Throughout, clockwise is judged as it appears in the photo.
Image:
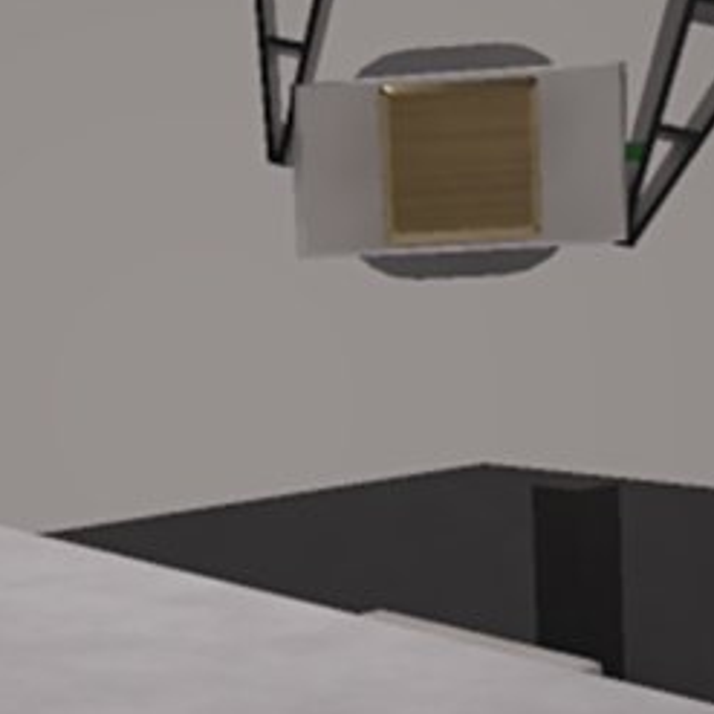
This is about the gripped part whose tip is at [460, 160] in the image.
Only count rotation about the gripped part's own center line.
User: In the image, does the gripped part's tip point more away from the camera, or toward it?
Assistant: Toward
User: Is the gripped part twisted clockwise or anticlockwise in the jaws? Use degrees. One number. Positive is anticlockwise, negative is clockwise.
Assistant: 16
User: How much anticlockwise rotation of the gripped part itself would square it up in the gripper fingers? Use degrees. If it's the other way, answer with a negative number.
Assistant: -16
